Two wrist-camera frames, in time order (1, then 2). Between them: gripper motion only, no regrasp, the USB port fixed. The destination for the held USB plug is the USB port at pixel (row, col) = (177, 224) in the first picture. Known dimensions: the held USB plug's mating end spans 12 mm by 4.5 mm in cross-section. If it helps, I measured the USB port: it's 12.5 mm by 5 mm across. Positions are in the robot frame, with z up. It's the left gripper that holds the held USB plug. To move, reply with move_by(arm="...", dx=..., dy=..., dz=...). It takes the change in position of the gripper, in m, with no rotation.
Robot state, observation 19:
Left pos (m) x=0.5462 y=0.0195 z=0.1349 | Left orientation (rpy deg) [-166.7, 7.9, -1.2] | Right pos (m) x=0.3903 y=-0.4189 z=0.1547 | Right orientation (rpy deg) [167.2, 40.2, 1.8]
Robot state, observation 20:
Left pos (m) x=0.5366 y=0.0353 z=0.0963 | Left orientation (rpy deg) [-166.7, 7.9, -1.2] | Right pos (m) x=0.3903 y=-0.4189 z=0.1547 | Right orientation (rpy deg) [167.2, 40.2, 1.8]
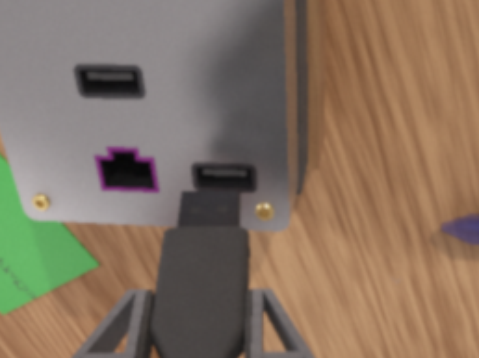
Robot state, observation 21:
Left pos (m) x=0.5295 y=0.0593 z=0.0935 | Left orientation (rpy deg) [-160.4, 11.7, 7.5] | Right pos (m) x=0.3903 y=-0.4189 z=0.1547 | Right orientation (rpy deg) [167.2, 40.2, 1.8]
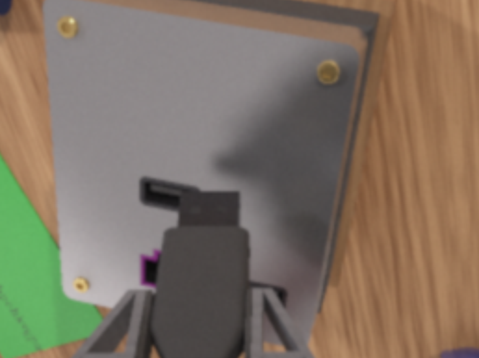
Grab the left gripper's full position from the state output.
x=0.5295 y=0.0593 z=0.0935
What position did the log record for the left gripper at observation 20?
x=0.5366 y=0.0353 z=0.0963
